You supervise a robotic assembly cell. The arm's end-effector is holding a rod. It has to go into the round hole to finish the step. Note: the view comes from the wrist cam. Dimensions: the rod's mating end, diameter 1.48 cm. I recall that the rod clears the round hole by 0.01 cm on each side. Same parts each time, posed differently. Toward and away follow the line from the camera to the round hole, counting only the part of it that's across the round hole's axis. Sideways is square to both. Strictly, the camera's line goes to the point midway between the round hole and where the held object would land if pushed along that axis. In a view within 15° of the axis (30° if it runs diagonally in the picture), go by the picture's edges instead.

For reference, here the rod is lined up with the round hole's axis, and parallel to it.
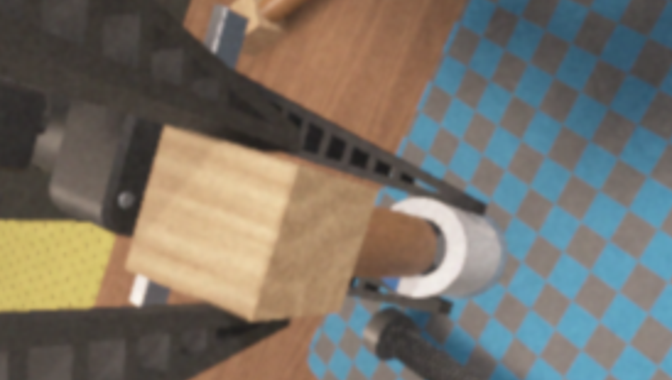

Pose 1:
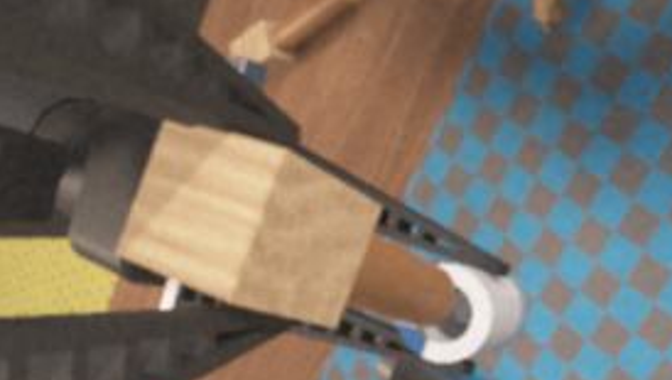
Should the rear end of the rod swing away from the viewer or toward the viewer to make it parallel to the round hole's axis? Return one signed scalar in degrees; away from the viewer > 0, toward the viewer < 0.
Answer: -4

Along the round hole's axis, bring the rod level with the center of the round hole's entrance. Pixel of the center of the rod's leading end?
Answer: (440, 295)

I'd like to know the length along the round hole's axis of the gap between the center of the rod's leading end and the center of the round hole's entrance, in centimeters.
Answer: 1.14 cm

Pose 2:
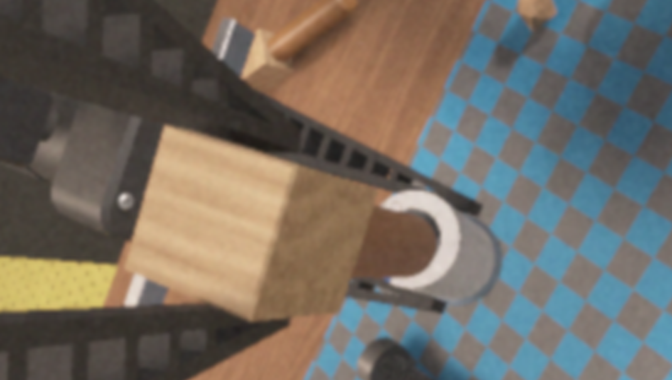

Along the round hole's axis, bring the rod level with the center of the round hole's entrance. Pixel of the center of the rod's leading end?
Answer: (417, 250)

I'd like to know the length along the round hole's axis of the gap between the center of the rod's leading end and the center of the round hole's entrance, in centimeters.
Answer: 0.81 cm

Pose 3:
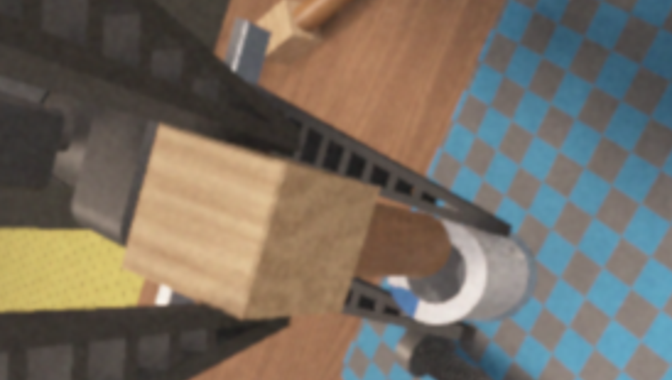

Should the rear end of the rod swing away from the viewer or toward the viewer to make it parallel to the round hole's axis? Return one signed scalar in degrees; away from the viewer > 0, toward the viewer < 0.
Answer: 0

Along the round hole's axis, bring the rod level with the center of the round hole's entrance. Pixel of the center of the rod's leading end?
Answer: (423, 245)

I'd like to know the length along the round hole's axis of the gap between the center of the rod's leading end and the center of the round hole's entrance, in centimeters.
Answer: 0.08 cm

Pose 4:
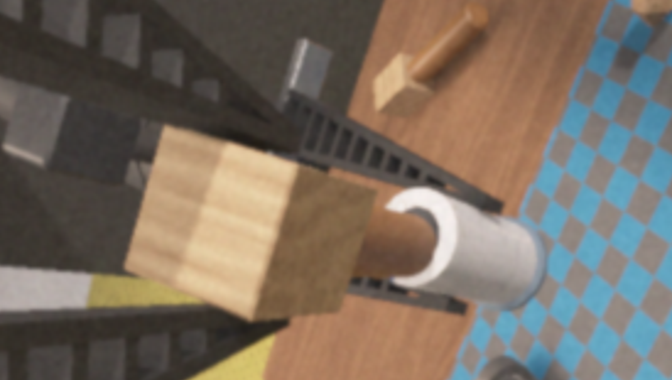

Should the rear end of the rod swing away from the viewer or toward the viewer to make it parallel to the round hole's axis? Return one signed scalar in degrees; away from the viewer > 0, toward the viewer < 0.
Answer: 18

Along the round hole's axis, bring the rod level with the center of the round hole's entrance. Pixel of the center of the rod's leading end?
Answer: (421, 250)

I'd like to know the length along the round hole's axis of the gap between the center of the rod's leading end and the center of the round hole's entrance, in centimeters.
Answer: 0.59 cm
